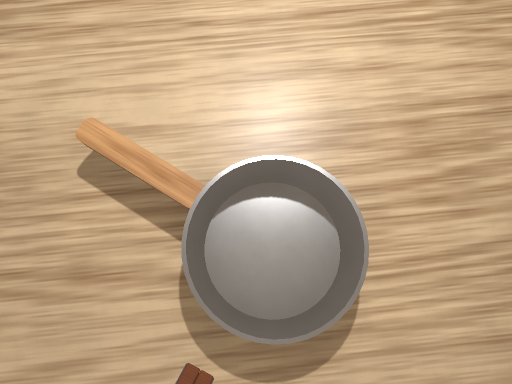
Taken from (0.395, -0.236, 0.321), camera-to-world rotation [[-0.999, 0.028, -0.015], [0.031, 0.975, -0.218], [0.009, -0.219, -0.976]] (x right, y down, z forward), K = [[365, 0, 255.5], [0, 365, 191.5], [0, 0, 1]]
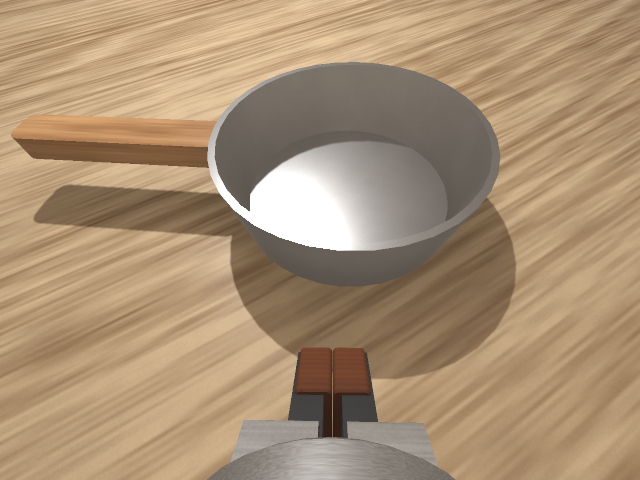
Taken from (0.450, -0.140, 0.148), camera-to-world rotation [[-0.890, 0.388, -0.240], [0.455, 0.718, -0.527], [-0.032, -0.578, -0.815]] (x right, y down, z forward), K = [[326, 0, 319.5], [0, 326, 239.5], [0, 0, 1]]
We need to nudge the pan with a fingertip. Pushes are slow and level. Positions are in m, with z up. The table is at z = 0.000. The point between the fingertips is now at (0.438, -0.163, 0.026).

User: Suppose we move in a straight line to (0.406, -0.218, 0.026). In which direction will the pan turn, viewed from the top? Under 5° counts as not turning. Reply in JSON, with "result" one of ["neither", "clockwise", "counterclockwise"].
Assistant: {"result": "neither"}

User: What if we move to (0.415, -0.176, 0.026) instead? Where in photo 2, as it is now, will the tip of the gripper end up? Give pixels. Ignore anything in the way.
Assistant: (370, 320)

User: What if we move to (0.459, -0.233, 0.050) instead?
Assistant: (200, 222)
